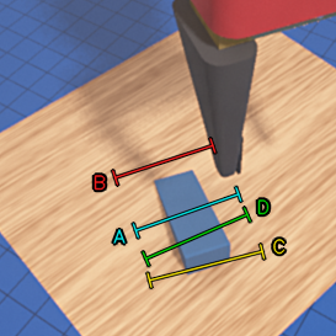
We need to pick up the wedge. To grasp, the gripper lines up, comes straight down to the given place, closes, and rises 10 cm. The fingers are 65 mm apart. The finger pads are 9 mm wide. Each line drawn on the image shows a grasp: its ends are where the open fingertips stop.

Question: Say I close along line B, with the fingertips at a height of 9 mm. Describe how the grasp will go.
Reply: The fingers miss it, and close on air.
